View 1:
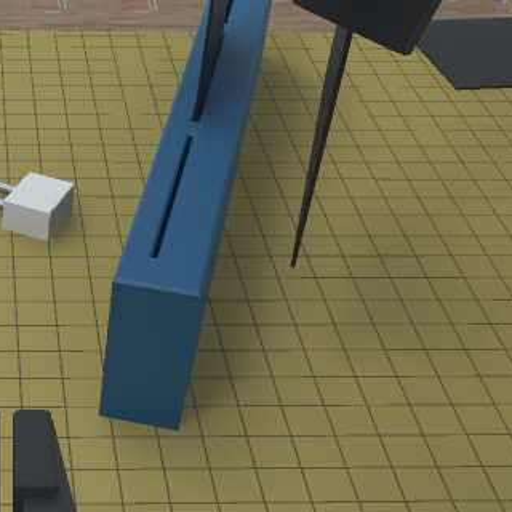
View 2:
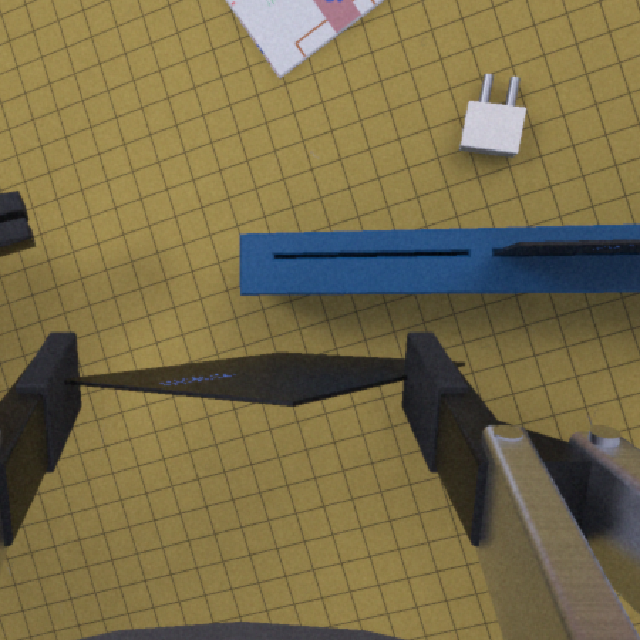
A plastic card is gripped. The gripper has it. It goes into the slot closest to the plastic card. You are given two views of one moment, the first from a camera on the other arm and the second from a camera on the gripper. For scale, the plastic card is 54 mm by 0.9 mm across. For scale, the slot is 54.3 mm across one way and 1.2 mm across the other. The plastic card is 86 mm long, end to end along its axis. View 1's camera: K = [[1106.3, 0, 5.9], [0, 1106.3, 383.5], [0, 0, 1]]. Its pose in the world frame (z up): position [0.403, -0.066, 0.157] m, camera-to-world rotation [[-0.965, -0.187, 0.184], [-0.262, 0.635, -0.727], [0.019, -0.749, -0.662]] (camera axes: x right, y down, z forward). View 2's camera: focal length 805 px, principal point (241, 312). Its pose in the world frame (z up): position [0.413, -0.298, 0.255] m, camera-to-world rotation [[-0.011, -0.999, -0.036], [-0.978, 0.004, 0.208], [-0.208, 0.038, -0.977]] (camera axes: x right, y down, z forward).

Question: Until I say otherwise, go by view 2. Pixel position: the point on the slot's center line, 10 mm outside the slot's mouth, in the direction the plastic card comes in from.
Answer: (366, 253)

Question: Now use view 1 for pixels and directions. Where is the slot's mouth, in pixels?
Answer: (174, 190)

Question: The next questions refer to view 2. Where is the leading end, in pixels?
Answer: (367, 358)

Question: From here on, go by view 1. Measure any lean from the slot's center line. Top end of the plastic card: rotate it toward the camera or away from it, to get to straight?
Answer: Away

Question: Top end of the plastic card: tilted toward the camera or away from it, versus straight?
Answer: Toward

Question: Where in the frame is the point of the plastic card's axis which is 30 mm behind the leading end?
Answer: (334, 64)

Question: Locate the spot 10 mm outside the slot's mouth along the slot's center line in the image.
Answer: (179, 150)

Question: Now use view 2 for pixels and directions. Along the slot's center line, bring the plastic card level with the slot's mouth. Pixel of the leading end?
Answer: (369, 354)

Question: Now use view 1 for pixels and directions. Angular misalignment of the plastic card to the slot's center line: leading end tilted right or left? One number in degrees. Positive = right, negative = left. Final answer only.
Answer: 1.0

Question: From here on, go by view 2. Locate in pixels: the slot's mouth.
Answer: (368, 255)

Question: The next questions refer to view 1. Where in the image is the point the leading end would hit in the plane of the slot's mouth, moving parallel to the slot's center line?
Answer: (300, 209)

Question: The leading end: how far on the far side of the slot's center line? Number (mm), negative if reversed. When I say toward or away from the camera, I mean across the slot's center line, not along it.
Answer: 0

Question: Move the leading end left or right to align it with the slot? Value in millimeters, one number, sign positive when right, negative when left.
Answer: -28

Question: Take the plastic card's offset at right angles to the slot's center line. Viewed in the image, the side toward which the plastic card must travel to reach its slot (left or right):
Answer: Left

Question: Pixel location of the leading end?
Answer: (311, 164)

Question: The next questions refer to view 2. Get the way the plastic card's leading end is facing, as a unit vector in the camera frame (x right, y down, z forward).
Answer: [0.56, -0.02, 0.83]

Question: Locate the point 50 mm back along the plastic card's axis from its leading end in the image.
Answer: (268, 374)

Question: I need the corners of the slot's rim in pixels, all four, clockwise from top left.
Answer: (277, 254), (464, 251), (464, 255), (277, 258)

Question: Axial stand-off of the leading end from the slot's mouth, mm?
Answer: 11 mm

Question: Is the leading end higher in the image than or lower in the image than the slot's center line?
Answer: lower

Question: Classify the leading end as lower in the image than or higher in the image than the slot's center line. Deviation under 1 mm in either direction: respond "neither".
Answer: lower
